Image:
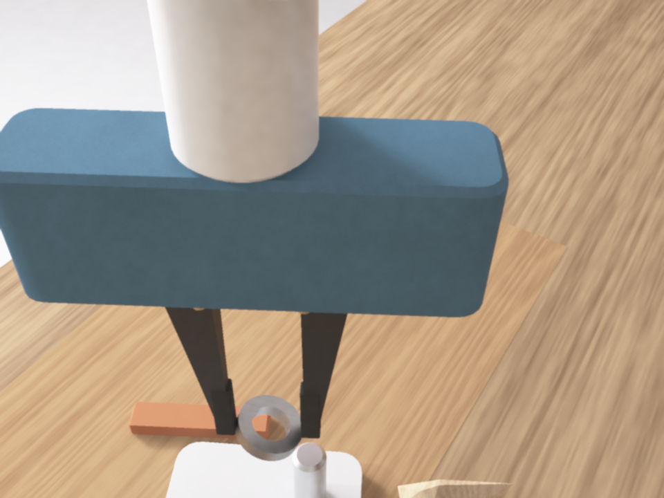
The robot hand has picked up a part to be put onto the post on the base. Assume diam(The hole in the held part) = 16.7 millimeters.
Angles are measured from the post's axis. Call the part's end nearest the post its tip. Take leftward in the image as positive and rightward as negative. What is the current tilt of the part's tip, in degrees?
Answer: 19°
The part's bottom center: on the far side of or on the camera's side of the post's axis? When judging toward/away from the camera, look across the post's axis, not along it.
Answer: Far side
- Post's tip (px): (309, 454)
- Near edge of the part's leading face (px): (267, 461)
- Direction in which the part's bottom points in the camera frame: [-0.34, 0.70, 0.63]
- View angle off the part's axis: 36°
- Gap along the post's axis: 18 mm
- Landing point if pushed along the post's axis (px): (269, 454)
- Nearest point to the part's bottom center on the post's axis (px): (309, 432)
